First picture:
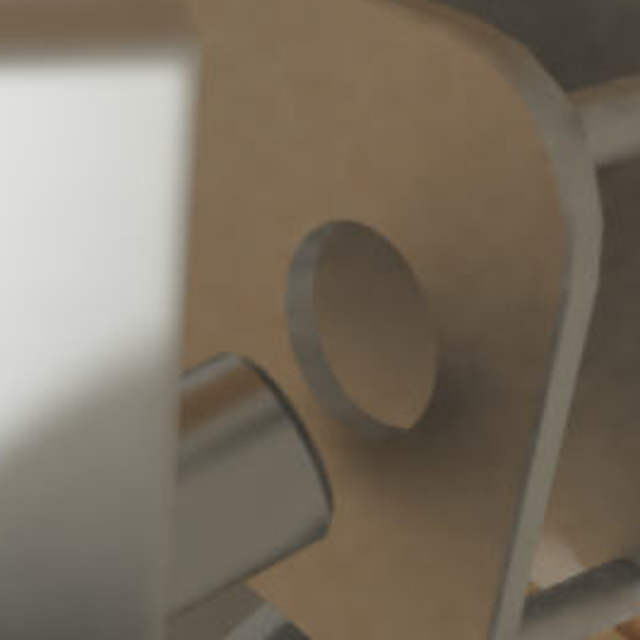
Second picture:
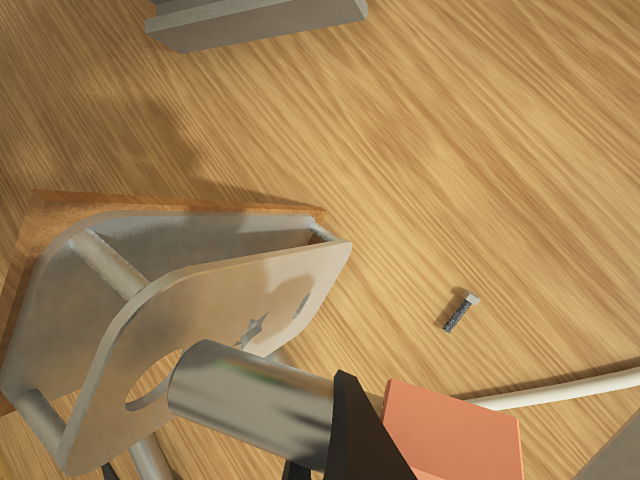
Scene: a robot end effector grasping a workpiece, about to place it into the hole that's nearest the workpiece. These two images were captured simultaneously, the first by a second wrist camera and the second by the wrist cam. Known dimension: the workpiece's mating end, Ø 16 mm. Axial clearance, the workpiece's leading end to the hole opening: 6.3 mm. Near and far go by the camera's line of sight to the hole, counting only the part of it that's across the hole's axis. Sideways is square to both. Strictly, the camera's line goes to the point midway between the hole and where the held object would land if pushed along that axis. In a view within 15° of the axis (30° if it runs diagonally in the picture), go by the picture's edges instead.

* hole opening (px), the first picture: x=356, y=330
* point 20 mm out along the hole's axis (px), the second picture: x=220, y=441
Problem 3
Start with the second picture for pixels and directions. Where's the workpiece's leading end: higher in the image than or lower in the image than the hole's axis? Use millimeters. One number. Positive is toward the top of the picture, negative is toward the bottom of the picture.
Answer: +5
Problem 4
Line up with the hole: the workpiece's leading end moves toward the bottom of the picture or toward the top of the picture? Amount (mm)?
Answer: down, 5 mm
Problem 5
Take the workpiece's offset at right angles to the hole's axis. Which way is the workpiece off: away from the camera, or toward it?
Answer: toward
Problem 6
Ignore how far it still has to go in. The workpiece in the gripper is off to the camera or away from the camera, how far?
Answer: To the camera, 6 mm.
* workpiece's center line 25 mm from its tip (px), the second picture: x=295, y=412
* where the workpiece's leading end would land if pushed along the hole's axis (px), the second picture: x=170, y=355
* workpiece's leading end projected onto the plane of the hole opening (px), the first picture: x=347, y=416
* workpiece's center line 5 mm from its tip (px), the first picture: x=224, y=470
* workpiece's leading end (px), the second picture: x=189, y=374
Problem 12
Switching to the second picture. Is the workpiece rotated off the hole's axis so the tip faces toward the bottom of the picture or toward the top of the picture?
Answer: down
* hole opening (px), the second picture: x=159, y=379
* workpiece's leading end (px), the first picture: x=282, y=439
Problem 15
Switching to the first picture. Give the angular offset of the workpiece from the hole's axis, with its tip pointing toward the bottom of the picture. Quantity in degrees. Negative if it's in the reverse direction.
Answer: -10
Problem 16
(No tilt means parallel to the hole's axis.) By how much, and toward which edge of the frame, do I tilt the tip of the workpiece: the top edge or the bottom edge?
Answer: 10° toward the bottom edge
